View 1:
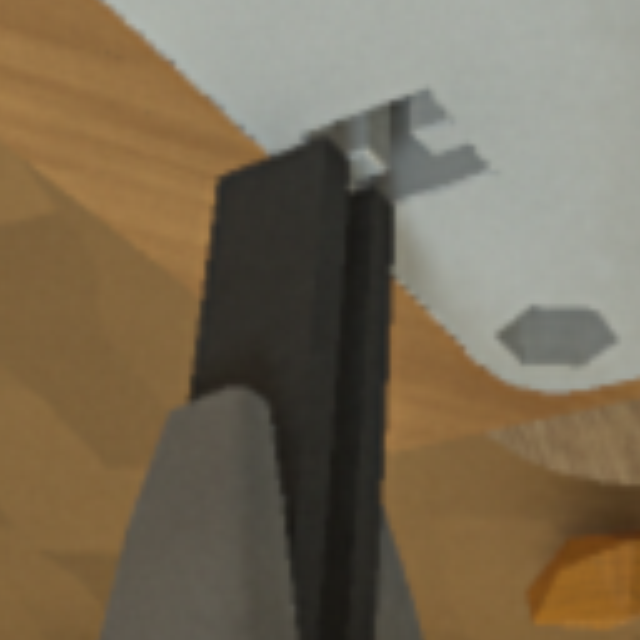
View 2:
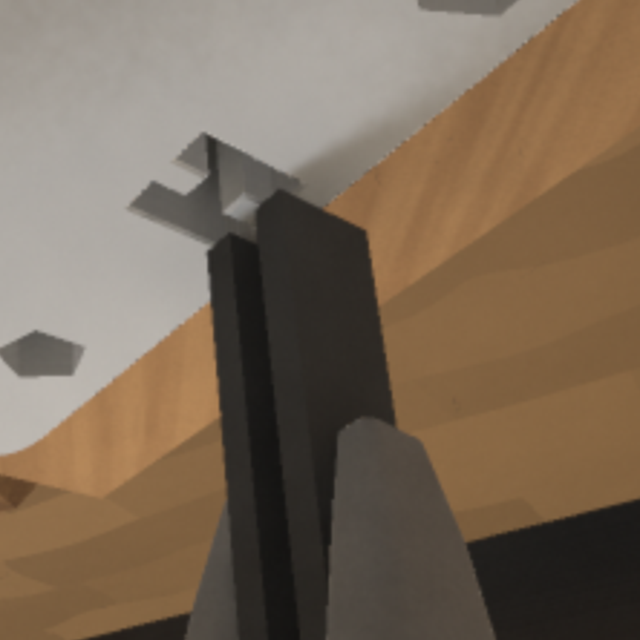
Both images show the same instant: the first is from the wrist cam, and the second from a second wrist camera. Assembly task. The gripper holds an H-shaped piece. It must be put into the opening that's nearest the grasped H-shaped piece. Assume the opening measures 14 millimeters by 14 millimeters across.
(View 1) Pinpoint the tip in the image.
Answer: [307, 191]
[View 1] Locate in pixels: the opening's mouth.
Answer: [398, 154]
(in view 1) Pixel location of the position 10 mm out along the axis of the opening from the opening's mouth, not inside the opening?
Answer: [396, 233]
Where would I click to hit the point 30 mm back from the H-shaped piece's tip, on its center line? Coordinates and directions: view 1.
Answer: [285, 446]
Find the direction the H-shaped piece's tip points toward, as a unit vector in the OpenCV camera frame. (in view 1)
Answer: [0.10, -0.91, 0.39]
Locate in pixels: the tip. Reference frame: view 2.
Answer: [286, 241]
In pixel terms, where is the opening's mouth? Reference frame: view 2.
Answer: [215, 197]
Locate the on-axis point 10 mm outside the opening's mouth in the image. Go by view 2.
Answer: [222, 270]
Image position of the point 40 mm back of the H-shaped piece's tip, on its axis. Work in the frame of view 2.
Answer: [323, 553]
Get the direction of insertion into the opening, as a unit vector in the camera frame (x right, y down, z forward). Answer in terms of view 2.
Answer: [-0.09, -0.92, 0.39]
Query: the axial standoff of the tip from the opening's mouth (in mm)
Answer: 1 mm
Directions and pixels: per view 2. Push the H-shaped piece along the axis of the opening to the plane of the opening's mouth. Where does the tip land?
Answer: [285, 233]
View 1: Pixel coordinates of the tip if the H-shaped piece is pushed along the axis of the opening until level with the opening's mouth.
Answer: [308, 182]
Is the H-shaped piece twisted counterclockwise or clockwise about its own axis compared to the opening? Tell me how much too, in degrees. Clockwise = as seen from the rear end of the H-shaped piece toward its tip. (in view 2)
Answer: 0°
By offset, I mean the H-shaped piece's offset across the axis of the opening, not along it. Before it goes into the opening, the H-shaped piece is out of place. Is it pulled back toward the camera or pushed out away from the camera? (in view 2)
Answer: Pushed out
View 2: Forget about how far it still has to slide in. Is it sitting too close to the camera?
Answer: No
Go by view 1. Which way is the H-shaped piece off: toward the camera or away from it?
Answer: Away from the camera, 6 mm.
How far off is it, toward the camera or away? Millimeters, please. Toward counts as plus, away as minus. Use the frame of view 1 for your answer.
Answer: -6 mm
